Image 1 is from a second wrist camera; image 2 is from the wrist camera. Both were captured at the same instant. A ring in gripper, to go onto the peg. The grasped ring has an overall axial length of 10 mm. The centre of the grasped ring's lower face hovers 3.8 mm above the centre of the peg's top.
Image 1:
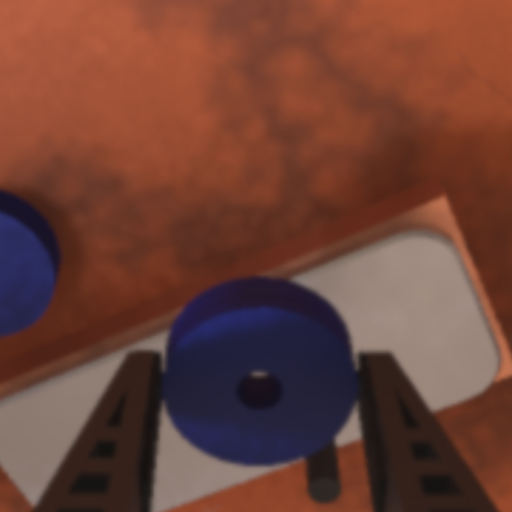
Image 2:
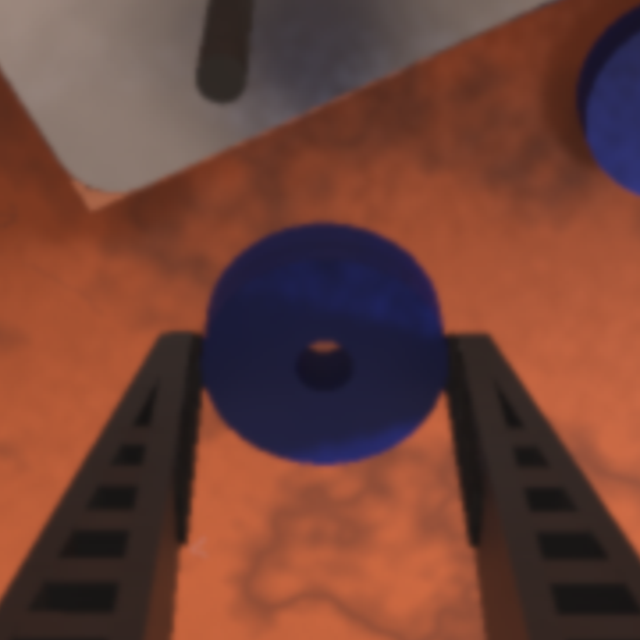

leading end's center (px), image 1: (258, 356)
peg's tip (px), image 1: (324, 490)
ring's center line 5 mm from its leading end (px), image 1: (259, 374)
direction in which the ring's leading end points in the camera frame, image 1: [0.01, -0.57, 0.82]
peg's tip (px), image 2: (221, 79)
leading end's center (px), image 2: (323, 326)
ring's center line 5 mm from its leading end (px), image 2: (324, 347)
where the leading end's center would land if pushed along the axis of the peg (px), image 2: (323, 311)
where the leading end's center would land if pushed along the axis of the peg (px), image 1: (258, 344)
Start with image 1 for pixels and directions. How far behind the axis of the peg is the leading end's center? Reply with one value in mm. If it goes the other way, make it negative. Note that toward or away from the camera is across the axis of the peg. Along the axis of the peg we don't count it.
-33.0
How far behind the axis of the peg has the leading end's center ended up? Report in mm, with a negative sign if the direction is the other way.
-33.0
